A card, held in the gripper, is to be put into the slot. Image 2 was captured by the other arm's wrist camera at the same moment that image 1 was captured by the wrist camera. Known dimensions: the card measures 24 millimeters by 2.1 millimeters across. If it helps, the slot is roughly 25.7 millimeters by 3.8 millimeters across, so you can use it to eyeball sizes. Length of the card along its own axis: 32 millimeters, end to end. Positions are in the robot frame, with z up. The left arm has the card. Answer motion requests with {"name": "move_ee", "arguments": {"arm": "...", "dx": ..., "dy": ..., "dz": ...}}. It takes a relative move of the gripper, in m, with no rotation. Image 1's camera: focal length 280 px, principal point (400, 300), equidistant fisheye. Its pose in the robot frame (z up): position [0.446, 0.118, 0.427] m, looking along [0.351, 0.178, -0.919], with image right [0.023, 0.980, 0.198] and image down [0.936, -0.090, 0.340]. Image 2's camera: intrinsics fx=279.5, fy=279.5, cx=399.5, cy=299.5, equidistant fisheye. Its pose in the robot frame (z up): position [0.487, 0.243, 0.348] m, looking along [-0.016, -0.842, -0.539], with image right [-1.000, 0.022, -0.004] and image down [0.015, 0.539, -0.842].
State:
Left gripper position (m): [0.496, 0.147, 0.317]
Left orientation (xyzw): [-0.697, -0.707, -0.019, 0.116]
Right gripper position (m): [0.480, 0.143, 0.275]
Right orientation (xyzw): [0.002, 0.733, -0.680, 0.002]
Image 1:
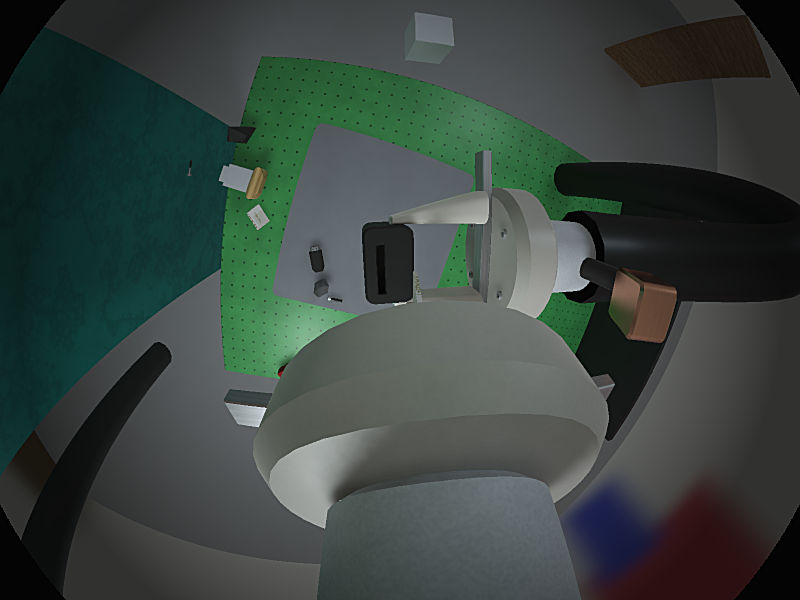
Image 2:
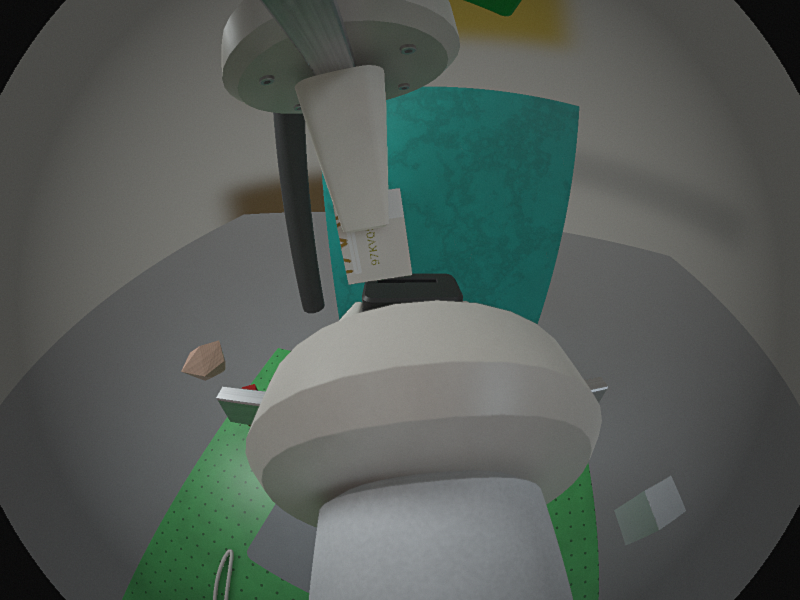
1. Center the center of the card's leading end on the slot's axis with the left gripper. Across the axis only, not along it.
{"name": "move_ee", "arguments": {"arm": "left", "dx": -0.011, "dy": -0.016, "dz": -0.001}}

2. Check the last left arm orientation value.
[-0.697, -0.707, -0.019, 0.116]

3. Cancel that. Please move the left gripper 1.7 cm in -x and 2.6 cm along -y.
{"name": "move_ee", "arguments": {"arm": "left", "dx": -0.017, "dy": -0.026, "dz": 0.000}}
